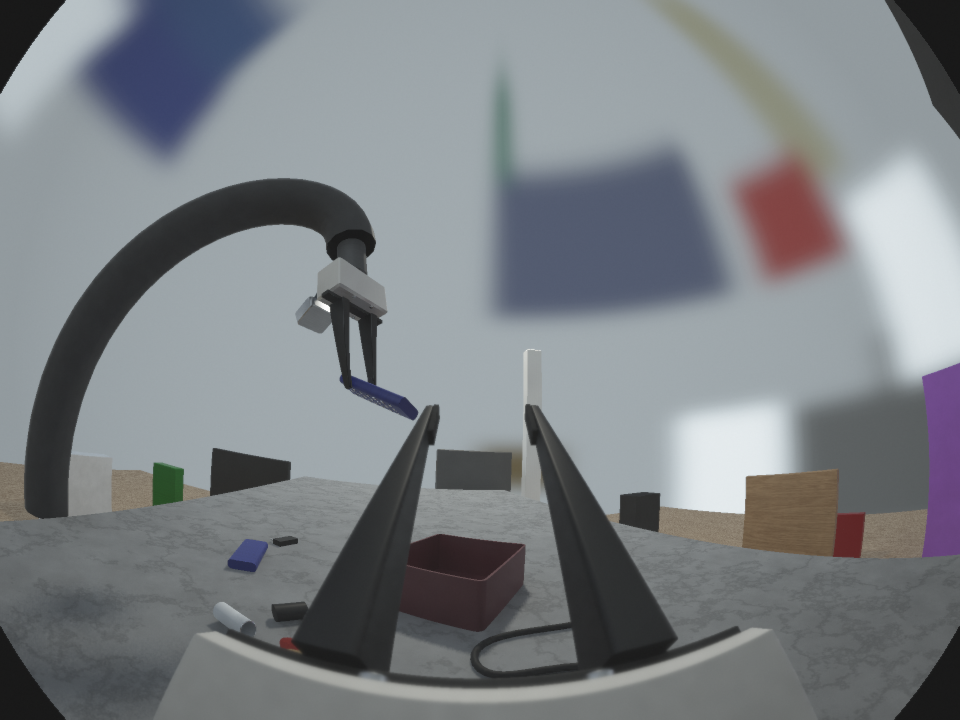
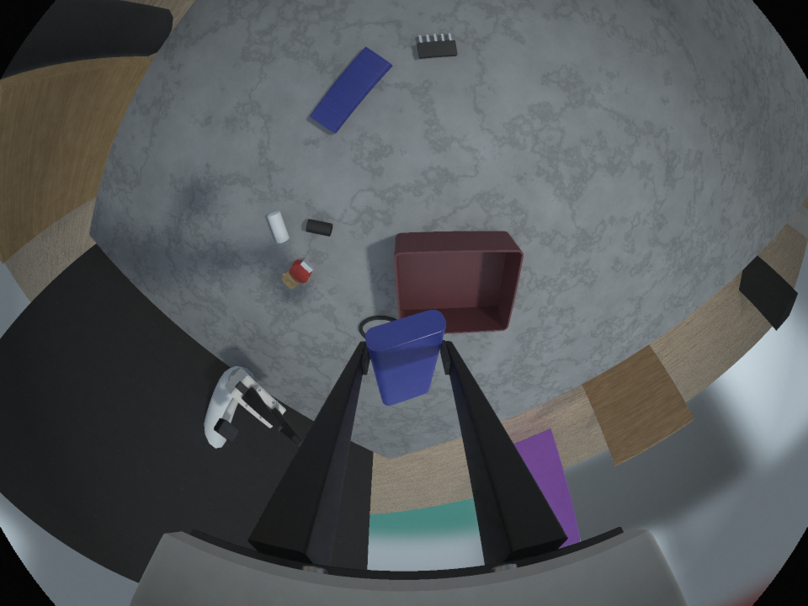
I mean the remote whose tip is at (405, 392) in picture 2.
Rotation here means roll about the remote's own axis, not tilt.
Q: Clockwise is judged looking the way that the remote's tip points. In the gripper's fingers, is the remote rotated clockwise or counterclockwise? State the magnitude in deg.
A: Counterclockwise, 20 degrees

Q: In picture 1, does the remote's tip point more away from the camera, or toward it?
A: Toward

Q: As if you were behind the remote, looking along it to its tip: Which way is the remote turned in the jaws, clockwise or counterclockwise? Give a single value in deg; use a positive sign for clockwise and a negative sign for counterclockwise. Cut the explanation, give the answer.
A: -20
